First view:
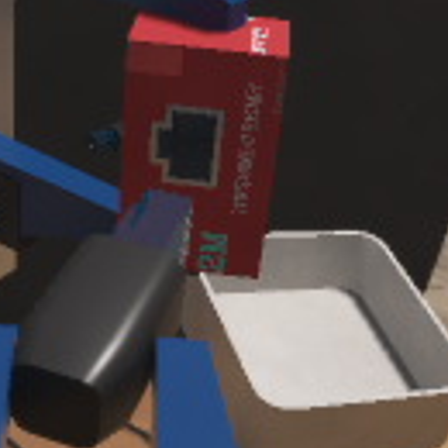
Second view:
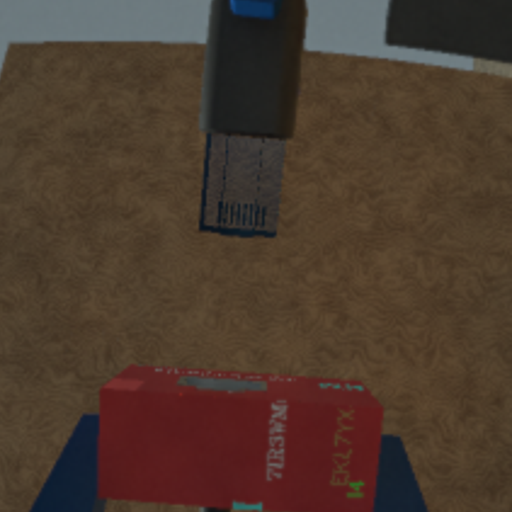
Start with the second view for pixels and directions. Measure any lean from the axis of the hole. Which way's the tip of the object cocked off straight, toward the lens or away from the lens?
Away
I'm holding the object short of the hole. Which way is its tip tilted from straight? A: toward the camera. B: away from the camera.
B
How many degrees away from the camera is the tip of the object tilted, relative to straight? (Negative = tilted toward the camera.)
12°
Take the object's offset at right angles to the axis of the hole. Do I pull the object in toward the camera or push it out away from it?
Push it out away from the camera, 1 mm.
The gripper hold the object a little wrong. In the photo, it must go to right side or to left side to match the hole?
Left side
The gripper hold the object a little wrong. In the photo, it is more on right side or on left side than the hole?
Right side
